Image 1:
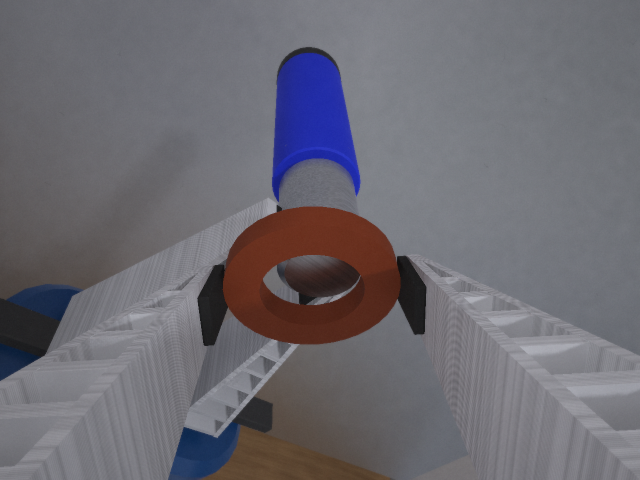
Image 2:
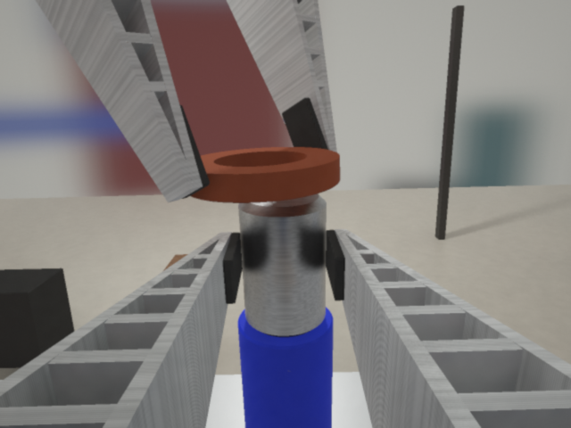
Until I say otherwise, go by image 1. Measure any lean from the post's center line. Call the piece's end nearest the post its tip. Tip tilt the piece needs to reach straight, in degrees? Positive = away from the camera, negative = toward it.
-2°
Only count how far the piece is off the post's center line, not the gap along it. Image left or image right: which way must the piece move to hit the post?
Image right
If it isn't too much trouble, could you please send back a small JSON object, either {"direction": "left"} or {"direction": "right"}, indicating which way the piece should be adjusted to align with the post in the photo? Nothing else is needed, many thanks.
{"direction": "right"}
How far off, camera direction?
4.5 mm too close to the camera.
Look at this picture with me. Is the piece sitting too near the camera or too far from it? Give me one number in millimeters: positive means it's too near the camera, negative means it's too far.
+4.5 mm
